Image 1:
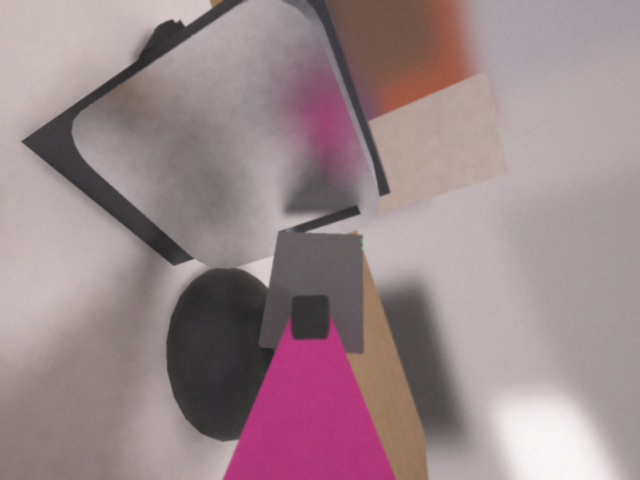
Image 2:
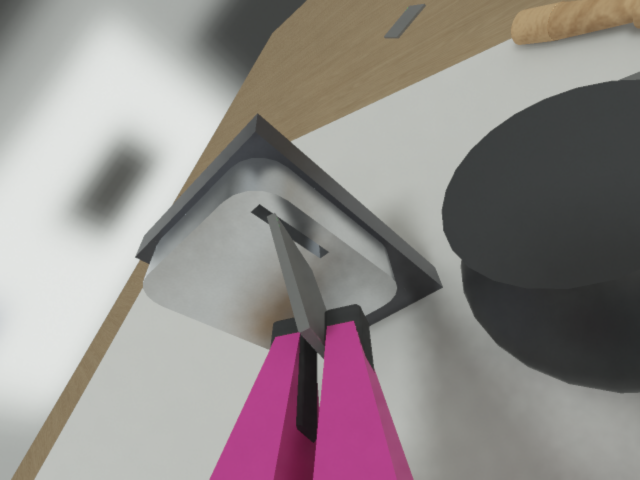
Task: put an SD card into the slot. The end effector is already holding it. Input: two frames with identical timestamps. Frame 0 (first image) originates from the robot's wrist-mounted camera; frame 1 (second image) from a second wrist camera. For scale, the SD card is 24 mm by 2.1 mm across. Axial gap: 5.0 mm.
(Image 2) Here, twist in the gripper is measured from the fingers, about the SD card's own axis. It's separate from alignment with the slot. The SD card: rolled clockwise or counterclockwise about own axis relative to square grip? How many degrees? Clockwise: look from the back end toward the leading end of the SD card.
0°
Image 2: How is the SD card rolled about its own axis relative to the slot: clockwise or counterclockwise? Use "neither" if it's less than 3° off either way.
Clockwise
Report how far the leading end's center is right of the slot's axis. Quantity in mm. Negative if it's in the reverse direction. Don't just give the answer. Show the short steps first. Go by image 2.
Leading end at x=291, y=245, slot at x=292, y=233
Gap along the axis ≈ 5.0 mm
Pushed straight in, it lands at x=291, y=231
Its miss has a component of 1.1 px left
Scale that way ≈ 3.75 px/mm
Offset = 1.1 / 3.75 = 0.3 mm
Answer: -0.3
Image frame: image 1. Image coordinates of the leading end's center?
x=319, y=234
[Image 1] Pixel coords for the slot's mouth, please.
x=318, y=223
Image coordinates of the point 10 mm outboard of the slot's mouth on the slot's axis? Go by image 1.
x=317, y=247
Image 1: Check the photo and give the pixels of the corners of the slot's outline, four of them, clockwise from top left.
x=278, y=231, x=357, y=204, x=361, y=214, x=284, y=239
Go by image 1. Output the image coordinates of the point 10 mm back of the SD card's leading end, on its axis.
x=317, y=265
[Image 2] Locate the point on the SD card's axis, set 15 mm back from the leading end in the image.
x=305, y=289
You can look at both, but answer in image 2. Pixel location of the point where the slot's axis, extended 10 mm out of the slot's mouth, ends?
x=292, y=261
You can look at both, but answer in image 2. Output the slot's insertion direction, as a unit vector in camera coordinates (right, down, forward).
[-0.07, -0.70, 0.71]
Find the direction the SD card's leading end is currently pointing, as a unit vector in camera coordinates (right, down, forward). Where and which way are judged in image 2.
[-0.27, -0.66, 0.70]
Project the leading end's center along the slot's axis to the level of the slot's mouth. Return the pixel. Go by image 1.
x=320, y=222
